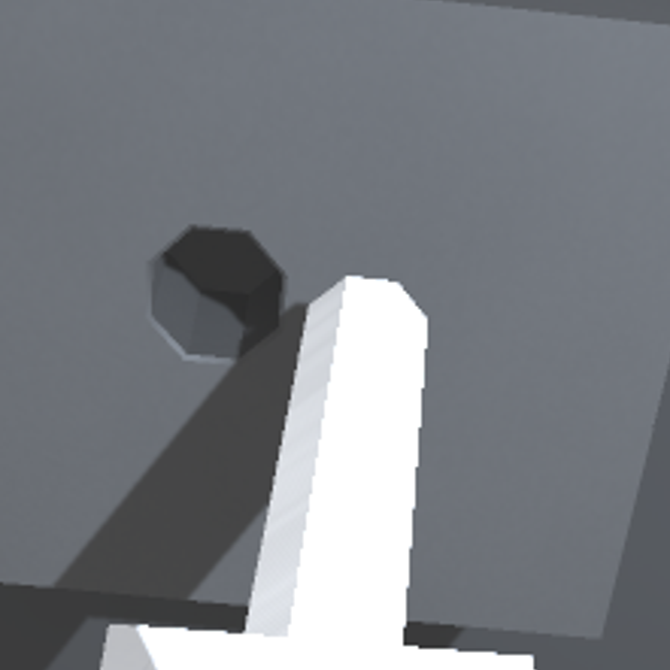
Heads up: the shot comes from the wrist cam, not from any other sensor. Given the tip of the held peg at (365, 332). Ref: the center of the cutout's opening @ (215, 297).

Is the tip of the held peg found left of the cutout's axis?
No

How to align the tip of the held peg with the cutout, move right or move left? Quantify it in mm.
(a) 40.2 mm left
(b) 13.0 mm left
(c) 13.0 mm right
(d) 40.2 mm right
b

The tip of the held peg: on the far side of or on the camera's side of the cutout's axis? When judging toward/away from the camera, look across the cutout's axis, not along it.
Camera's side

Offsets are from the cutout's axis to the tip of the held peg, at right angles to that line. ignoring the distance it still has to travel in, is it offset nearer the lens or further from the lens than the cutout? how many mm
nearer the lens, 1.6 mm

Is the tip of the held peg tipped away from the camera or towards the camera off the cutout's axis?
Towards

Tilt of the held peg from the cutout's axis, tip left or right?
Right

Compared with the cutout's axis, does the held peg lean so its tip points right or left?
Right
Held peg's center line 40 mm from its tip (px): (327, 615)
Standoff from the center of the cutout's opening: 8.0 mm
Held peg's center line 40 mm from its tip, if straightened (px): (365, 582)
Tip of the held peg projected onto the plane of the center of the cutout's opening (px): (366, 295)
